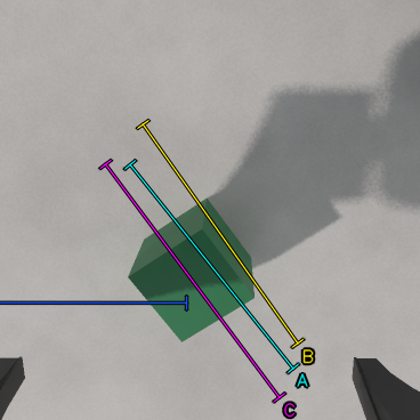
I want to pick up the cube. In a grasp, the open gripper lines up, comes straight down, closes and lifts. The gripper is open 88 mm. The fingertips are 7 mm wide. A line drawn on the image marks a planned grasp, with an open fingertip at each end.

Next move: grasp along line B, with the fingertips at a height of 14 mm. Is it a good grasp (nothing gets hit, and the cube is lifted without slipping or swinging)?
Yes.
